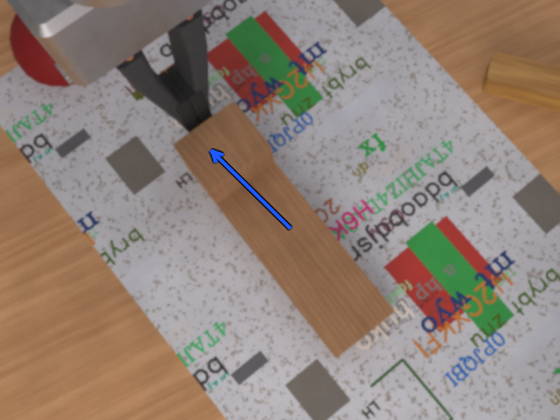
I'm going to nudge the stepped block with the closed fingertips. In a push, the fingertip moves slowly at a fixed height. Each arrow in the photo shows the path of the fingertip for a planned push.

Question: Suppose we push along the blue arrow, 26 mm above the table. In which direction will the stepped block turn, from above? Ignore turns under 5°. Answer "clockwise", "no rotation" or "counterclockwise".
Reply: no rotation
